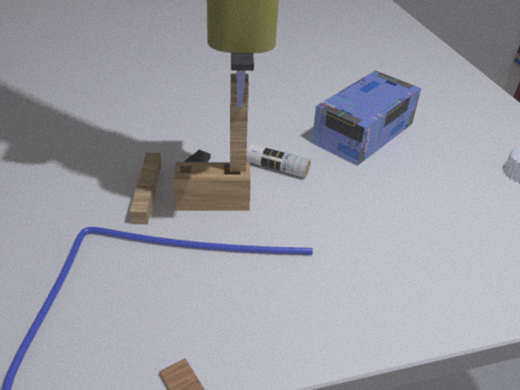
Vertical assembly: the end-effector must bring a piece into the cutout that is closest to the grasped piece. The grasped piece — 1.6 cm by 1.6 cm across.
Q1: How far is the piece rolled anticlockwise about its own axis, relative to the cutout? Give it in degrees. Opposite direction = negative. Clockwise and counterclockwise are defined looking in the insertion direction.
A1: 0
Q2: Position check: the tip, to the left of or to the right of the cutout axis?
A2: Right
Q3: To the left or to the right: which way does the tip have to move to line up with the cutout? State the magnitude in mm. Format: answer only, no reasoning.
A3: Left, 6 mm
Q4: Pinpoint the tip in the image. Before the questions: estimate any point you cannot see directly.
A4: [237, 166]
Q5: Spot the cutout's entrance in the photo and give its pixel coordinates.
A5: [232, 169]
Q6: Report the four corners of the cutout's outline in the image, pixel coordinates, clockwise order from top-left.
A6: [223, 164], [240, 164], [240, 174], [223, 174]
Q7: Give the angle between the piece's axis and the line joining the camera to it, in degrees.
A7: 51°
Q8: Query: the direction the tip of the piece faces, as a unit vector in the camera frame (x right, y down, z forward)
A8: [-0.04, 0.75, 0.66]
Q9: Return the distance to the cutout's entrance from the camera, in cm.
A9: 53.7 cm
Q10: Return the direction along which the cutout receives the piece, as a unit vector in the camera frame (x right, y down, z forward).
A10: [-0.04, 0.77, 0.63]
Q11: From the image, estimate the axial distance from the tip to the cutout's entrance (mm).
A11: 0 mm
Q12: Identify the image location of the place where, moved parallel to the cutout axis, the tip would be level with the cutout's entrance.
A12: [237, 166]
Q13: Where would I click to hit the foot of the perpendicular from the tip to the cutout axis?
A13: [232, 169]
